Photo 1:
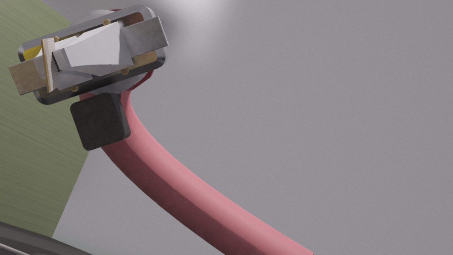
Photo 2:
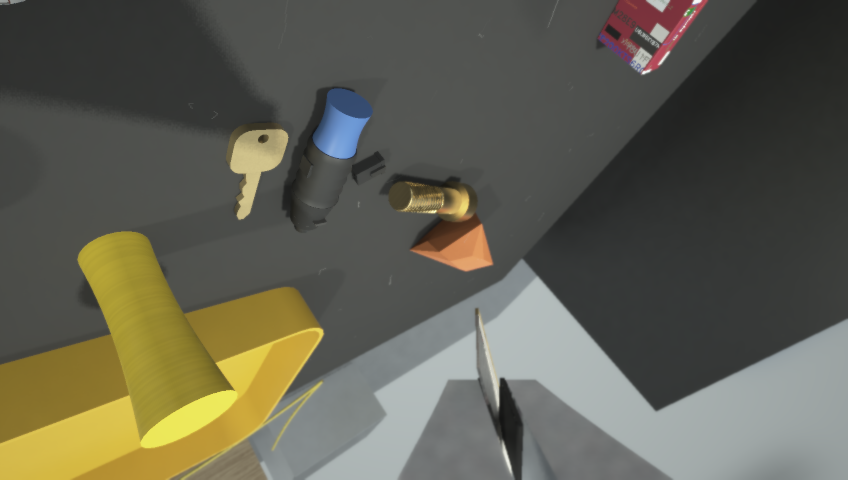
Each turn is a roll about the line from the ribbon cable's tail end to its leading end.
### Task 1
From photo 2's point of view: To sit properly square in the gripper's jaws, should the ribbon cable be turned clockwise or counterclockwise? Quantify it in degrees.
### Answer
16 deg clockwise
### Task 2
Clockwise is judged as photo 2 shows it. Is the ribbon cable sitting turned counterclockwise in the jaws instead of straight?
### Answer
Yes
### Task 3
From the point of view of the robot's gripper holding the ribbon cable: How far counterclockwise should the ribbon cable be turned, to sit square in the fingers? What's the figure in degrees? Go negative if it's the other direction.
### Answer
-16
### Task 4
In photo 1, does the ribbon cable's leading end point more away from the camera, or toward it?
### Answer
Toward
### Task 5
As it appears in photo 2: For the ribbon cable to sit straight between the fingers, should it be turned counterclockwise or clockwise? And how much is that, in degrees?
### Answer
16 deg clockwise
